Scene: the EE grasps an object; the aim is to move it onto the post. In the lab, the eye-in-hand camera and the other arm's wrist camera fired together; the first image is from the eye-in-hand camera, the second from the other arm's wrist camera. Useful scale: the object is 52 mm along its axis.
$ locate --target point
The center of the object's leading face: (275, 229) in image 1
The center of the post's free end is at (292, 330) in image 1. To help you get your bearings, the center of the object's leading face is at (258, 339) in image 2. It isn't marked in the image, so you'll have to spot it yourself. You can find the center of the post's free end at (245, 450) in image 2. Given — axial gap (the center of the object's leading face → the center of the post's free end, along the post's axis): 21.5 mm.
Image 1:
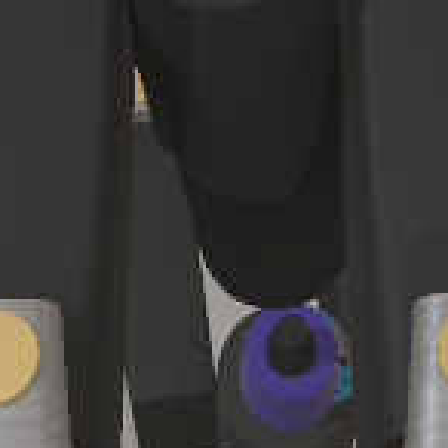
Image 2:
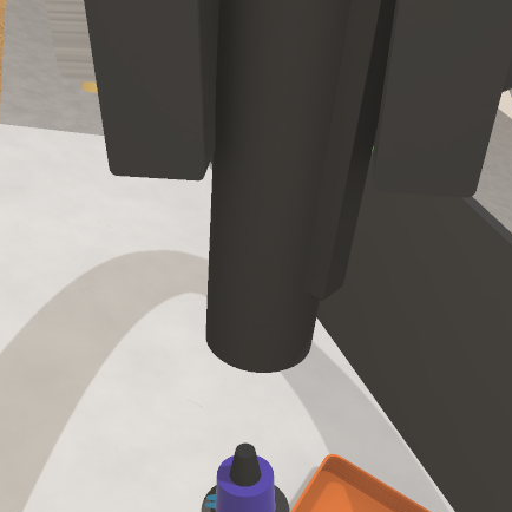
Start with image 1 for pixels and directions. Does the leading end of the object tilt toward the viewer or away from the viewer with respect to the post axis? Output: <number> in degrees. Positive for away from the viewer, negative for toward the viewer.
1
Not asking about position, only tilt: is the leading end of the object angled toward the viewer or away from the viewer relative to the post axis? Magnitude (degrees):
Away, 1 degree
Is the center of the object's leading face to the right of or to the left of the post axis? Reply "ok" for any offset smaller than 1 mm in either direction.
Left
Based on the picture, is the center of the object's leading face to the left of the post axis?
Yes
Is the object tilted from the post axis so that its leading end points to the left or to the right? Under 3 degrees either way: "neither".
Right
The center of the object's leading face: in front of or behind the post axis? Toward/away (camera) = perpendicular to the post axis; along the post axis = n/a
Behind
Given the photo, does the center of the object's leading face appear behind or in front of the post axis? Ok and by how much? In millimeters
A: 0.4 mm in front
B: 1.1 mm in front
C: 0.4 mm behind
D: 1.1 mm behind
D
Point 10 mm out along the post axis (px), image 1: (294, 292)
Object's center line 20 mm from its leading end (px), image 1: (259, 130)
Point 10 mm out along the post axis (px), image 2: (245, 400)
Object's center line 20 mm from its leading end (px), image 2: (276, 181)
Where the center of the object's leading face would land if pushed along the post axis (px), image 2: (256, 457)
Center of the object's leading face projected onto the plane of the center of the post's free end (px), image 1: (272, 316)
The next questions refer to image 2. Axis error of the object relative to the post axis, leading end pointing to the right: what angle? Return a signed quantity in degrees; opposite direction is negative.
-4
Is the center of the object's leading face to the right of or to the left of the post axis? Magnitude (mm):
Right, 1.6 mm
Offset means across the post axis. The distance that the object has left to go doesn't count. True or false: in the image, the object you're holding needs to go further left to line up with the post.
True
